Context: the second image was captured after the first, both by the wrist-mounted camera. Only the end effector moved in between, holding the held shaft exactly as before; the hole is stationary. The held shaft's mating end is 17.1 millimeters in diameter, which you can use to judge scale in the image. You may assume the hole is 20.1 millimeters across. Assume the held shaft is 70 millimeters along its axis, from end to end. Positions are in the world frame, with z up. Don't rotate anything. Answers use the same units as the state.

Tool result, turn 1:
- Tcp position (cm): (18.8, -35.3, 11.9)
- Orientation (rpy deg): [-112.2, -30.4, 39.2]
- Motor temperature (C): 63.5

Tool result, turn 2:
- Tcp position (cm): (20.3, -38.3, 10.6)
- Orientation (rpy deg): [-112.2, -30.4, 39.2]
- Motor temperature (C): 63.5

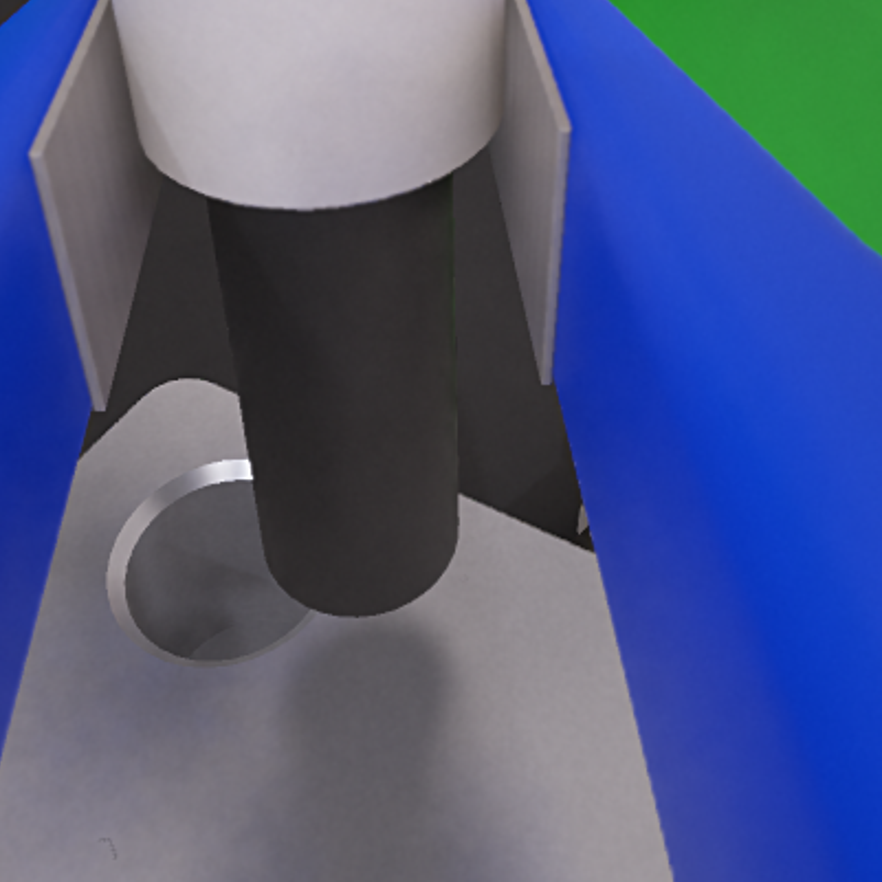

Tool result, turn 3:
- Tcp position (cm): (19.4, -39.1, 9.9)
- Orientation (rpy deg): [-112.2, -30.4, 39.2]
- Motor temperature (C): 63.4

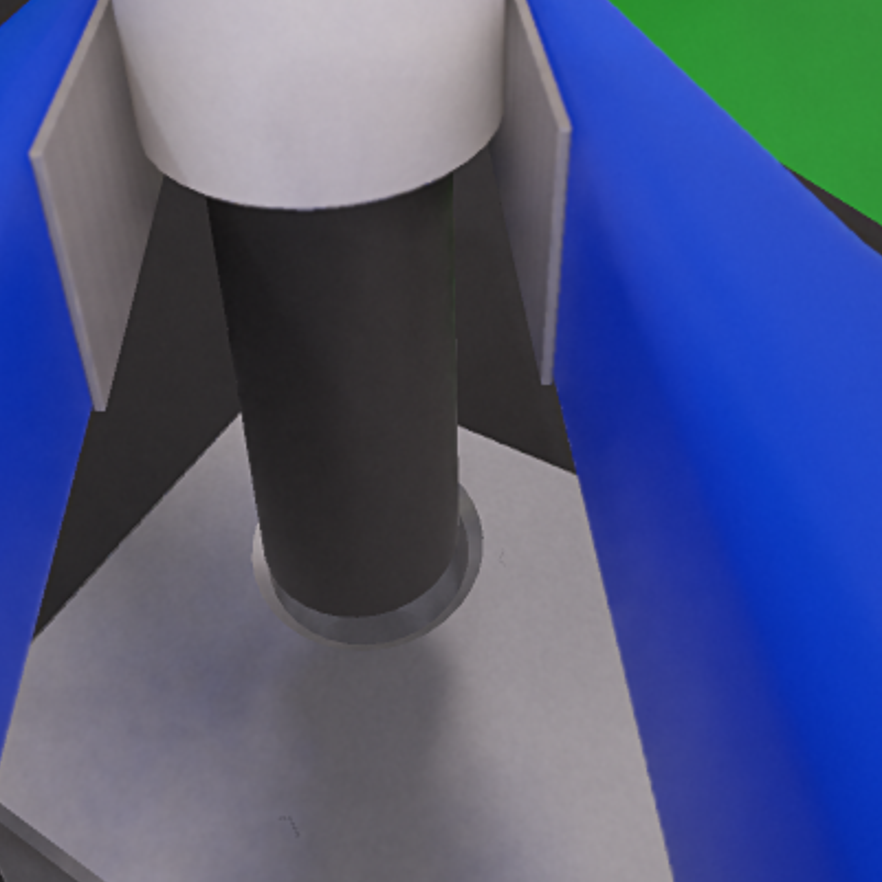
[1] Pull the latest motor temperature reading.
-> 63.4 C
